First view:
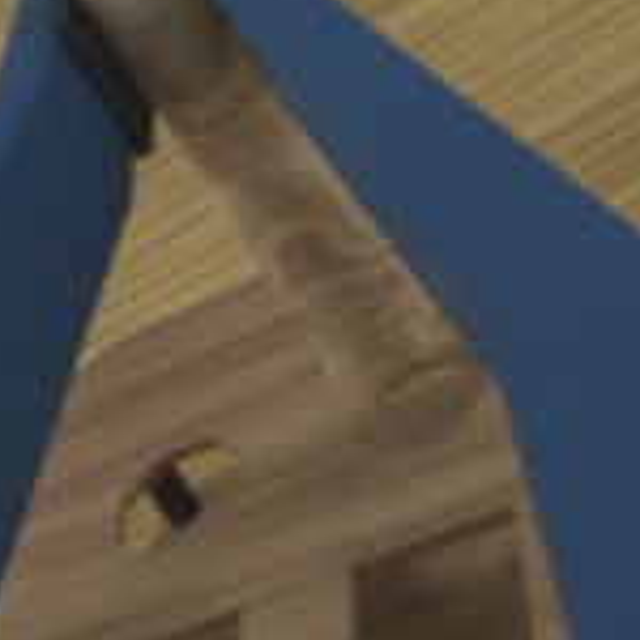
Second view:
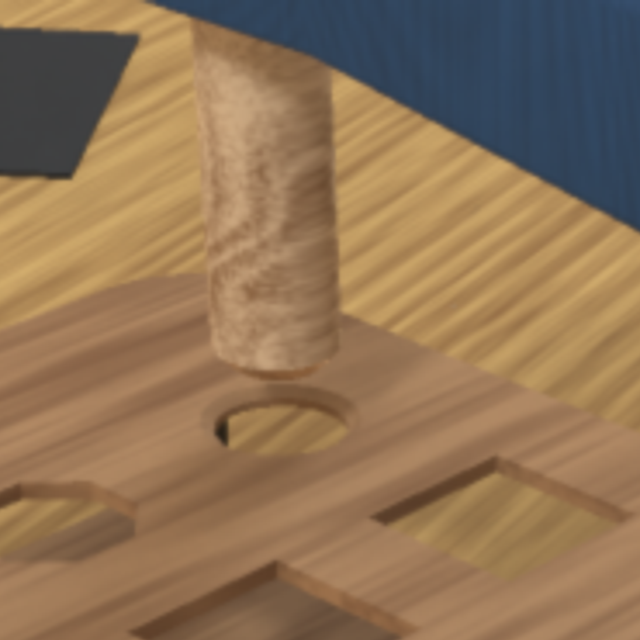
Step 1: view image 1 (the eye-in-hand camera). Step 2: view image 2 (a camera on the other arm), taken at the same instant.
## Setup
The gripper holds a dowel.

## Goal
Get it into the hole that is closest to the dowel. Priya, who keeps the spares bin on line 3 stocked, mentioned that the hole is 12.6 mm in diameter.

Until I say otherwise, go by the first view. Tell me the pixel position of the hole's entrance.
(419, 396)
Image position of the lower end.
(391, 356)
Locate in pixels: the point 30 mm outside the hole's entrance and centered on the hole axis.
(275, 171)
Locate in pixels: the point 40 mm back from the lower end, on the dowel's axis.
(190, 43)
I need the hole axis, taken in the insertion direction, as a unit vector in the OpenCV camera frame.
[0.50, 0.81, 0.31]
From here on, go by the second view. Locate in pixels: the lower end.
(278, 362)
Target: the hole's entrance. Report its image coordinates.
(280, 418)
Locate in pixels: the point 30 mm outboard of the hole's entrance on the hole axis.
(266, 106)
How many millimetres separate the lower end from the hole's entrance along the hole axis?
5.8 mm
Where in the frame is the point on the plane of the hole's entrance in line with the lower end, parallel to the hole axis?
(280, 420)
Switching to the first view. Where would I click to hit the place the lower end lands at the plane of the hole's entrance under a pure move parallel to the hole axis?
(417, 398)
